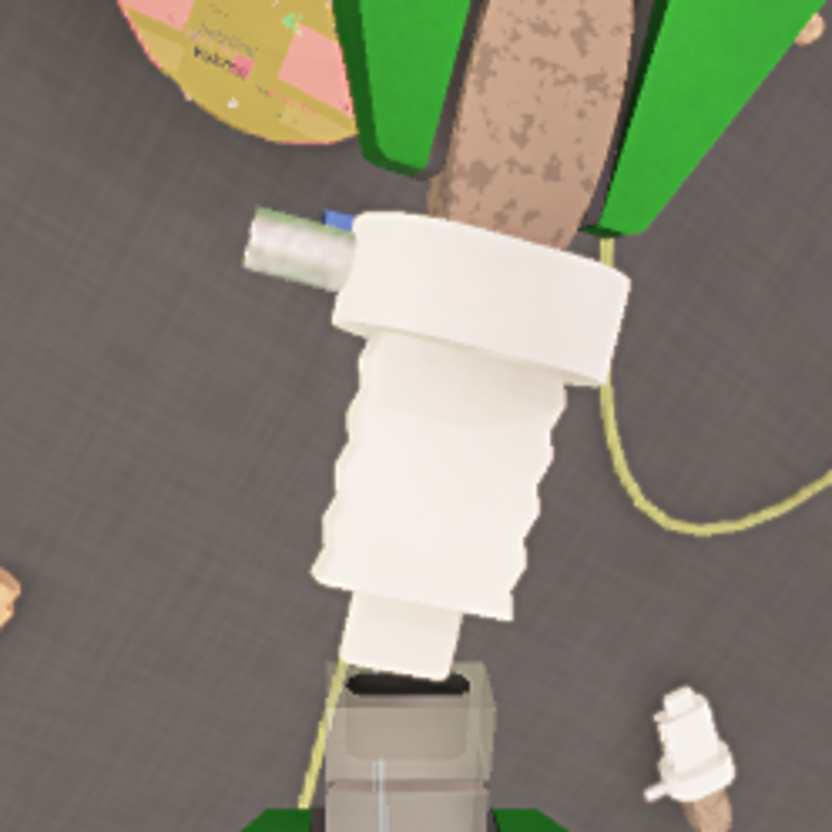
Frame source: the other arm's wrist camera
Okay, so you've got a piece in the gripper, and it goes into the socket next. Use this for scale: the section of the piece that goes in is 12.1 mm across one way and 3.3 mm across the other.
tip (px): (393, 668)
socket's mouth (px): (408, 684)
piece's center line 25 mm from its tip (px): (447, 440)
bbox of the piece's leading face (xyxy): [341, 656, 444, 679]
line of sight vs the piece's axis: 76.4 degrees
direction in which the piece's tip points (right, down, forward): [-0.22, 0.97, 0.09]
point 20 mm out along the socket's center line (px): (414, 514)
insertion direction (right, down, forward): [-0.01, 0.91, 0.40]
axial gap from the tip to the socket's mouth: 2 mm
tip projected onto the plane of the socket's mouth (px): (392, 682)
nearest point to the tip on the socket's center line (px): (408, 670)
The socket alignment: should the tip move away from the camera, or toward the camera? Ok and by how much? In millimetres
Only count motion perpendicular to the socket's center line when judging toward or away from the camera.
0 mm
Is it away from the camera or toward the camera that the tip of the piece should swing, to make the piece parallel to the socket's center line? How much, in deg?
18.9 degrees away
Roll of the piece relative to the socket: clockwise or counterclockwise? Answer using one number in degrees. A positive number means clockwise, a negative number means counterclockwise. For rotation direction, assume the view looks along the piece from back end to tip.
-6.4
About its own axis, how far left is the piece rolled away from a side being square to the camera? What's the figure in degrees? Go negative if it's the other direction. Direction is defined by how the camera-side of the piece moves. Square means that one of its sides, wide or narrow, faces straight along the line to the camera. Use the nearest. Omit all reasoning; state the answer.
-15.1
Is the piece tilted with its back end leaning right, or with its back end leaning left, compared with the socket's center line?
right
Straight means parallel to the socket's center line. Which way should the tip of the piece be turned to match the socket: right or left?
Right
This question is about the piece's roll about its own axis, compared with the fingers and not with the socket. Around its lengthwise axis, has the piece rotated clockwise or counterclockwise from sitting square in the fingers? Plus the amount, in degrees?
6.3 degrees clockwise
